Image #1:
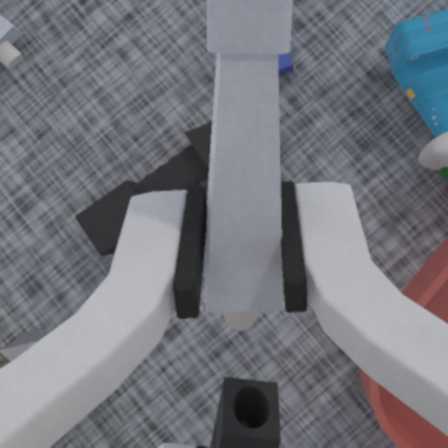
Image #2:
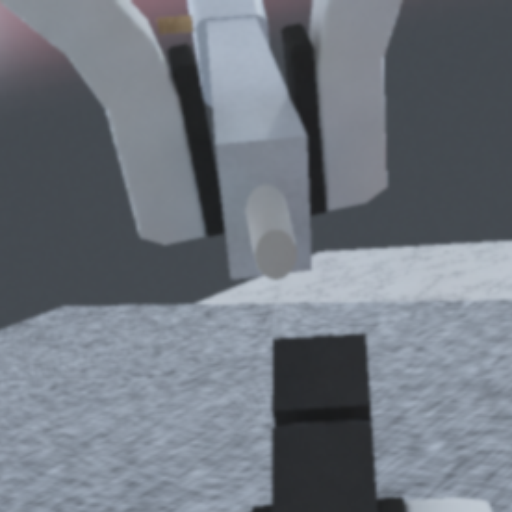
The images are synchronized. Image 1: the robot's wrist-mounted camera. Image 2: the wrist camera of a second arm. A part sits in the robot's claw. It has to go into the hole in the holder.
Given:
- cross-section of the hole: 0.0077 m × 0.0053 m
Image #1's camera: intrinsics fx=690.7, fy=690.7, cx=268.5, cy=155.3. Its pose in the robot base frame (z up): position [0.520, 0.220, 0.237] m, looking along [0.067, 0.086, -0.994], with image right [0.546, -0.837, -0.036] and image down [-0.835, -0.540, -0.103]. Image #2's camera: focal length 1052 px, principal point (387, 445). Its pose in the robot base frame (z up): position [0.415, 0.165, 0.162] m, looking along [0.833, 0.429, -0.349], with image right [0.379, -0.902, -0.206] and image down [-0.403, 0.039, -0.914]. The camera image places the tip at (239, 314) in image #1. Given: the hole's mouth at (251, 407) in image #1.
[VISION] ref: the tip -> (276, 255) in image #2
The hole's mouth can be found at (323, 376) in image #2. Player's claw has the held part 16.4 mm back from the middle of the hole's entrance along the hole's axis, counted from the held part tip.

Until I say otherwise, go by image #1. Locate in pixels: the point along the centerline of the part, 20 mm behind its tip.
(243, 179)
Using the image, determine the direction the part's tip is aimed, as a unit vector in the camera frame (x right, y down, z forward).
[-0.04, 0.91, 0.42]
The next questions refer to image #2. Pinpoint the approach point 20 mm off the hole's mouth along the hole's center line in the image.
(318, 230)
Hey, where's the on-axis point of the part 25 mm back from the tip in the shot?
(246, 117)
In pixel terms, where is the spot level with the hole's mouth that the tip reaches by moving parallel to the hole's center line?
(275, 377)
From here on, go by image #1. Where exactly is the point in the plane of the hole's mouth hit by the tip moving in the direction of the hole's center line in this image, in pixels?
(221, 404)
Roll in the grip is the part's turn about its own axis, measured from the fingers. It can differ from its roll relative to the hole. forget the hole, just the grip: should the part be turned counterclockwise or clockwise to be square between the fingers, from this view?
clockwise
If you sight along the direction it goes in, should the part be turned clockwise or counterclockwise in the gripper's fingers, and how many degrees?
Clockwise, 3 degrees
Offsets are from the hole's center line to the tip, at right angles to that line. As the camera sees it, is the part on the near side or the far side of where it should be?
the near side
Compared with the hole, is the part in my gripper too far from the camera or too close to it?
It's too close to the camera.
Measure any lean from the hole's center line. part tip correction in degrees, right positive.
-8
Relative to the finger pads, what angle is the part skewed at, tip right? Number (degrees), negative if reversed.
-5
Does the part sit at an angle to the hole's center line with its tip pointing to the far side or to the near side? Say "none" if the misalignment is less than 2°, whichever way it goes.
none
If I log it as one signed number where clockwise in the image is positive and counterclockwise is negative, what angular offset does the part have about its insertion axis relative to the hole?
-3°
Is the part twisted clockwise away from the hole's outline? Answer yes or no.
No
